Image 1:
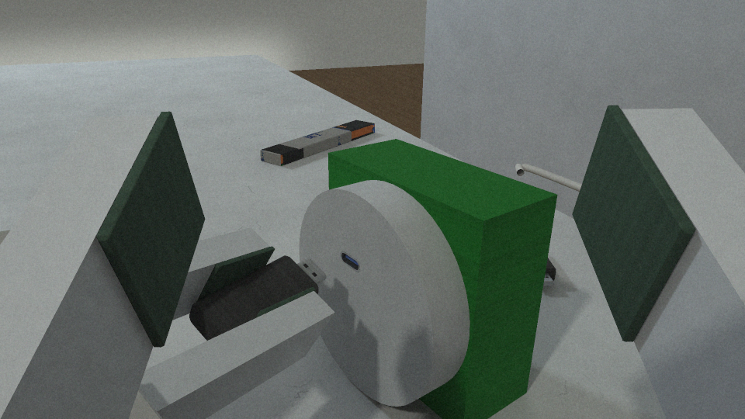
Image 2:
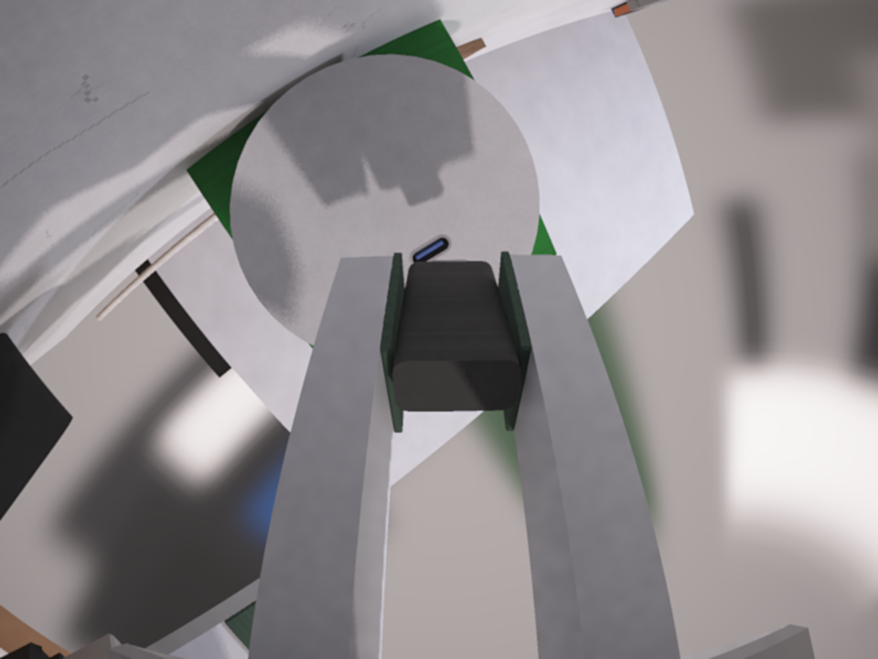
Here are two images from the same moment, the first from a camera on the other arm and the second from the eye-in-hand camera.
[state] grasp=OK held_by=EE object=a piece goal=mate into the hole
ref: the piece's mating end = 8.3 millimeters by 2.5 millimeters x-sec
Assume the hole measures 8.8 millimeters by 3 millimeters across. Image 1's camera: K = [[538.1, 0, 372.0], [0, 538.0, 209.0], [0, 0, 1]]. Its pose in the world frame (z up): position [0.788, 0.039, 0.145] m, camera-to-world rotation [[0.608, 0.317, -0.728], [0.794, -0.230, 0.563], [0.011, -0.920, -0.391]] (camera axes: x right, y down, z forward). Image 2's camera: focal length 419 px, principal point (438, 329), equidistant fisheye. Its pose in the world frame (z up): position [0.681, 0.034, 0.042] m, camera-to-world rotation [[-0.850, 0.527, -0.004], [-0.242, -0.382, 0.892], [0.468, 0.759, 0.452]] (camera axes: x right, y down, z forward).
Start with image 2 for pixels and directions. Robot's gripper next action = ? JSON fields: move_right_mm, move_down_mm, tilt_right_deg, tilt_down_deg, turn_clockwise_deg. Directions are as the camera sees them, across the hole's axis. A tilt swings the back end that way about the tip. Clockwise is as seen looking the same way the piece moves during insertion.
{"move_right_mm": -1.1, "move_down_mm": -0.5, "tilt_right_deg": 14, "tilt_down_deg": -7, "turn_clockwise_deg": -27}
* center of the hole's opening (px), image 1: (350, 261)
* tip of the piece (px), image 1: (316, 268)
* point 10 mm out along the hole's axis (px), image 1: (321, 271)
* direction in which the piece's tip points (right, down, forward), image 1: [0.60, -0.32, 0.73]
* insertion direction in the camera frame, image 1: [0.79, -0.23, 0.56]
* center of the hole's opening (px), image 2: (430, 251)
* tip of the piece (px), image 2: (449, 265)
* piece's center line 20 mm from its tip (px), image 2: (452, 314)
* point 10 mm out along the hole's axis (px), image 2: (442, 262)
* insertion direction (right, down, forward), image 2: [-0.24, -0.38, 0.89]
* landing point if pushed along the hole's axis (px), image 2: (435, 253)
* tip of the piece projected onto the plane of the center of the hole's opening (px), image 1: (348, 257)
